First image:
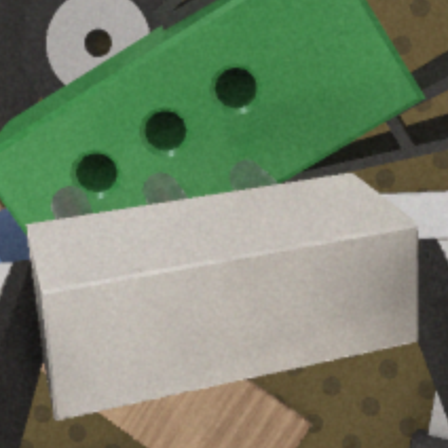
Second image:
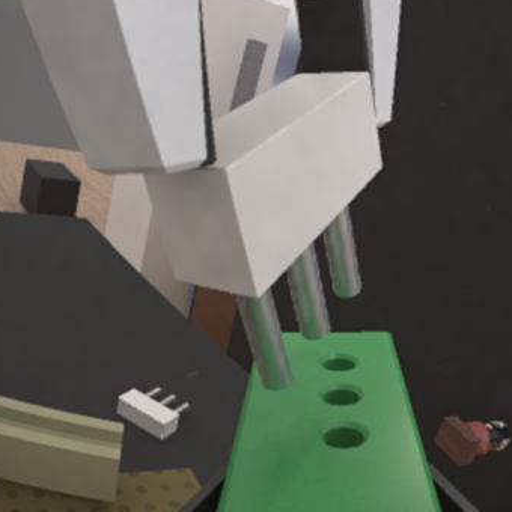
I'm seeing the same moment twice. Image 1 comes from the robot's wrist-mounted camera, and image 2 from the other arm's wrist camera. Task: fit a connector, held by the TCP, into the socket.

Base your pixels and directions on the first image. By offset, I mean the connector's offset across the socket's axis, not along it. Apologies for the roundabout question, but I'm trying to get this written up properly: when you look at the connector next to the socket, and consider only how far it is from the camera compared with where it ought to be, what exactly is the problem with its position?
It's too far from the camera
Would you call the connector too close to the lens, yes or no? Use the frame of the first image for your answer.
No
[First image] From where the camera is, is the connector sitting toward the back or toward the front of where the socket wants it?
back
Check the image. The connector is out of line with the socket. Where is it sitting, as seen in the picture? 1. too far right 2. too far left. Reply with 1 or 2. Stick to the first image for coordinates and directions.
1
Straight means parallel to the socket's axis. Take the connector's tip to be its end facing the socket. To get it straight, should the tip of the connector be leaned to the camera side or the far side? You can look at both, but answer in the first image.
Lean it 5° to the camera side.
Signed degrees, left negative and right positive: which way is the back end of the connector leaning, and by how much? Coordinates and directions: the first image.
+17°
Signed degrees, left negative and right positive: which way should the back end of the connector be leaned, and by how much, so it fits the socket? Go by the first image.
-17°
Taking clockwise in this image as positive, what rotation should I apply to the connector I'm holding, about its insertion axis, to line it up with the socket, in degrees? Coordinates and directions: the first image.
-29°
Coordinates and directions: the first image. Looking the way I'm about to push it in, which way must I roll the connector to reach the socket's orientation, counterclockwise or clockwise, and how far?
Counterclockwise, 29°.
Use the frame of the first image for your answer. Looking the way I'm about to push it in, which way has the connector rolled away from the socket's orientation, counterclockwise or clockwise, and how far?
Clockwise, 29°.
